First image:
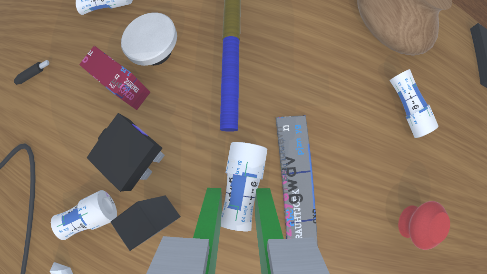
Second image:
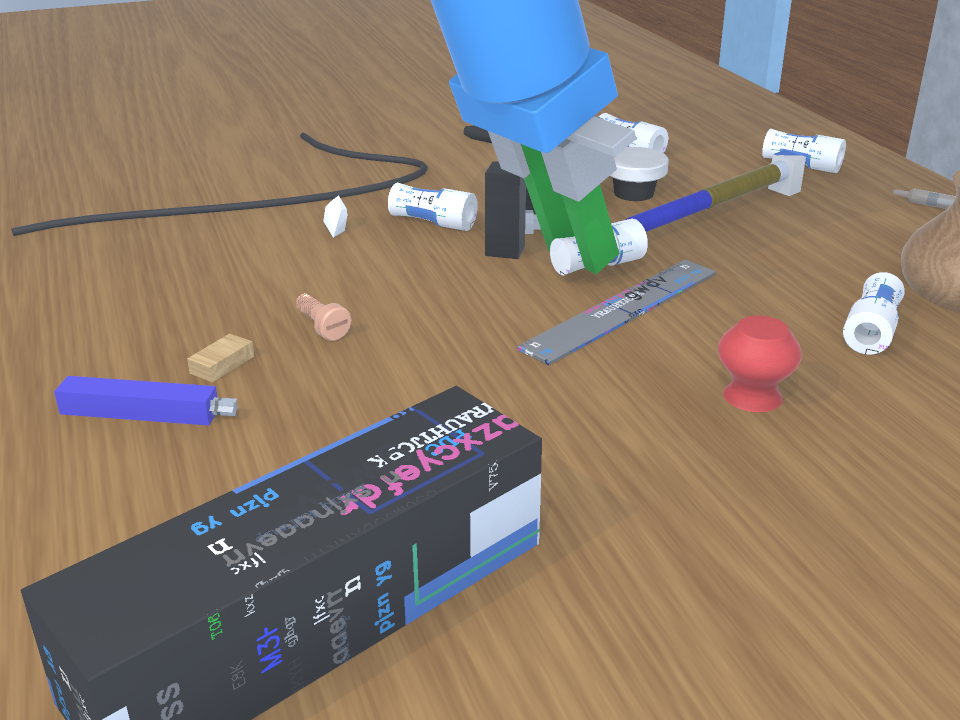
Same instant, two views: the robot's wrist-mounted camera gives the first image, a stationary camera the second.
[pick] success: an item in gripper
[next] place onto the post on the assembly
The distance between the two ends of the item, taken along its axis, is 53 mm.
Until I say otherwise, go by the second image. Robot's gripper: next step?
Tilt the item's rear end 6° toward the bottom of the picture and 7° to the near side, pivoting on its leading end. Shift the item 7.3 mm toward the top of the picture and 10.9 mm to the far side. Then guide it straight on.
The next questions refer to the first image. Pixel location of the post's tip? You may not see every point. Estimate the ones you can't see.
(229, 129)
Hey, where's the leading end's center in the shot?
(249, 146)
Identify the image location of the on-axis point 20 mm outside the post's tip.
(228, 160)
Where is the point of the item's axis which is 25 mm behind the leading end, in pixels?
(242, 184)
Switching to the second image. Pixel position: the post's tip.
(631, 226)
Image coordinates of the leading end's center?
(635, 238)
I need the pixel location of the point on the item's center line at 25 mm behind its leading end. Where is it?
(600, 247)
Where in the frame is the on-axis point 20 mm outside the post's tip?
(608, 235)
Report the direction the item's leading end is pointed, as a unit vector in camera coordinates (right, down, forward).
[0.87, -0.24, 0.43]
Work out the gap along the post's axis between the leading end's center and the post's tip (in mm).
10.5
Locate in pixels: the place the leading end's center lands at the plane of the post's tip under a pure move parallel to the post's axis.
(647, 233)
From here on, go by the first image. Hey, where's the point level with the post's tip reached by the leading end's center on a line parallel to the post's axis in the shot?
(249, 130)
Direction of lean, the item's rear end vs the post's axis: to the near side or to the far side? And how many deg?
1° to the near side
